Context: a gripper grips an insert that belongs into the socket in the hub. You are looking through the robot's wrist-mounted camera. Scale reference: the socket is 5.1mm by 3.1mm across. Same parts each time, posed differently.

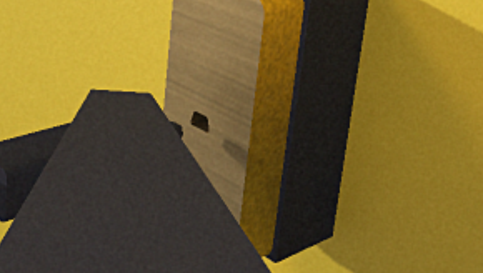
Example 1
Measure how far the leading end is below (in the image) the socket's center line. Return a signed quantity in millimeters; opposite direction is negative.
0.0
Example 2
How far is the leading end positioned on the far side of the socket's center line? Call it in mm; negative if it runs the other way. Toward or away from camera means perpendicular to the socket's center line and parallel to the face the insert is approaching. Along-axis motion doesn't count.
0.0
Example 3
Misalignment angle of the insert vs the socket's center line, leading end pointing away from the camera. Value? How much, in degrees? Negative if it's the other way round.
0
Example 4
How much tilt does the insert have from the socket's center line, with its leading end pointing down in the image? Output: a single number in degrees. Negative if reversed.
0
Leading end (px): [177, 128]
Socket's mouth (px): [200, 121]
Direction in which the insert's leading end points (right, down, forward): [0.78, -0.13, 0.61]

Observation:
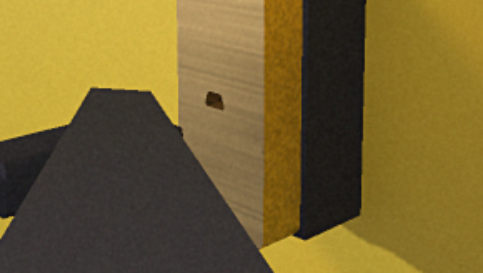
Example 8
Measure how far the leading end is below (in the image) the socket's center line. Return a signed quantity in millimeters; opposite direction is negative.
+3.4
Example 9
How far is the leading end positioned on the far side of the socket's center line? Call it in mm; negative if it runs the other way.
+1.1
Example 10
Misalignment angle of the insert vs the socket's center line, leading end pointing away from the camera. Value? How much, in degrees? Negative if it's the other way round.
+1
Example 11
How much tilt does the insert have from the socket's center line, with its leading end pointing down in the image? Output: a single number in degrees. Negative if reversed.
+1
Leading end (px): [177, 130]
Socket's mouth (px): [214, 100]
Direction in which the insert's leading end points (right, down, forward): [0.78, -0.11, 0.61]

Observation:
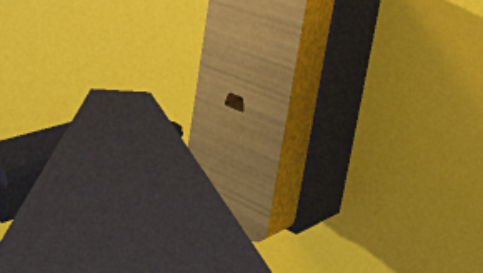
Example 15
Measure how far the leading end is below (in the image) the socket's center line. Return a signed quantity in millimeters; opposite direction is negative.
+1.7
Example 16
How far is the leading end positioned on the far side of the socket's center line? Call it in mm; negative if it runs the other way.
-2.7
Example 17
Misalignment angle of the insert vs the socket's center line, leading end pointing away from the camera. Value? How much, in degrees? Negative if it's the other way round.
-8
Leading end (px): [177, 128]
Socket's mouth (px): [234, 101]
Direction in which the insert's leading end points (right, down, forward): [0.78, -0.13, 0.61]

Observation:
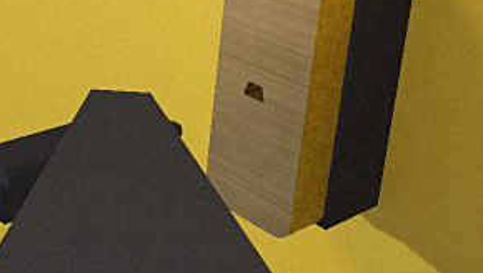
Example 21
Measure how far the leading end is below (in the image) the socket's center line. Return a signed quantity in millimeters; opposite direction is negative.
+2.2
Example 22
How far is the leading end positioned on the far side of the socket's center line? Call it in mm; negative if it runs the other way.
+4.5
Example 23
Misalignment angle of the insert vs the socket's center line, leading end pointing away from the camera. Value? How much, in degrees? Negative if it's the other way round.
0
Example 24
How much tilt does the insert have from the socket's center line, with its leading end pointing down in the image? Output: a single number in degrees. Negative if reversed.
0
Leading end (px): [177, 127]
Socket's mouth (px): [254, 91]
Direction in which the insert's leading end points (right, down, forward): [0.78, -0.14, 0.61]

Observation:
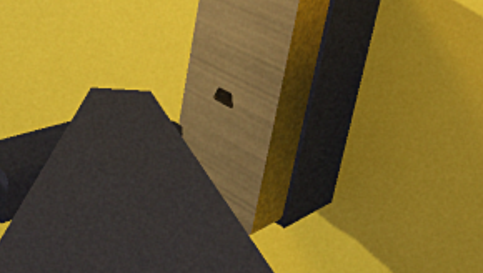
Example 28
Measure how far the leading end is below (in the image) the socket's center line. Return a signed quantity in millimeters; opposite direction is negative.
+2.5
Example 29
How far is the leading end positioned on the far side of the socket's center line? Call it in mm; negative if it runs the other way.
-1.5
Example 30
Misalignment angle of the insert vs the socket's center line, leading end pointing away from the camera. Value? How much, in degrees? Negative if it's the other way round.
-4
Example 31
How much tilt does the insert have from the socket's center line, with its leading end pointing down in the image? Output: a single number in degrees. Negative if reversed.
+3
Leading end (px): [177, 127]
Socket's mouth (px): [224, 97]
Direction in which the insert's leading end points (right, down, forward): [0.78, -0.13, 0.61]
